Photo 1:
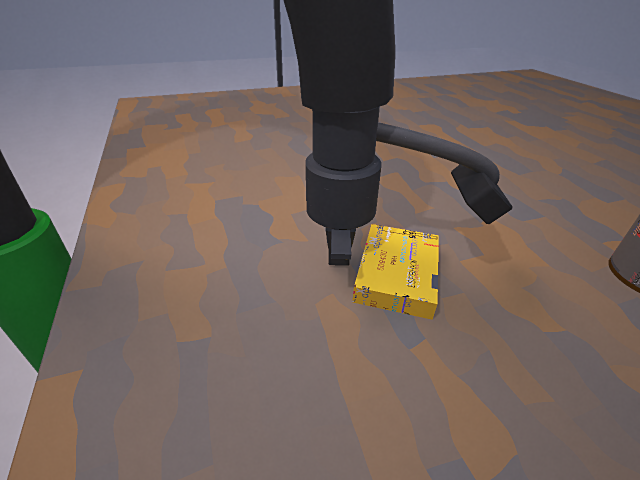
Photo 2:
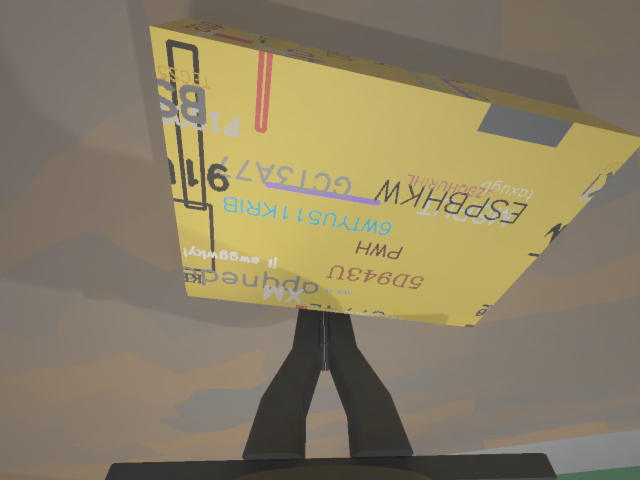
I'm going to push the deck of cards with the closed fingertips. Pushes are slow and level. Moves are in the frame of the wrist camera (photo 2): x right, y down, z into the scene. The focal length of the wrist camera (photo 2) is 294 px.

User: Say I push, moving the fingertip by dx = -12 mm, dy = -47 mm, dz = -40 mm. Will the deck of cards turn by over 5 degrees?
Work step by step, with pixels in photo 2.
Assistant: The push goes from [323, 317] to [283, 190].
In photo 2, it goes mostly up.
The center of mass is at [366, 211]. Projected to the push's height, it's at [363, 202].
The push's line passes left of the center of mass.
Pushing up, left of the center of mass, turns it clockwise.
Answer: Yes

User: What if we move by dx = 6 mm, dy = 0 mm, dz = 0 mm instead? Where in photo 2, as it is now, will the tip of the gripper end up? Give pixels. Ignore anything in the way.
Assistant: [337, 317]
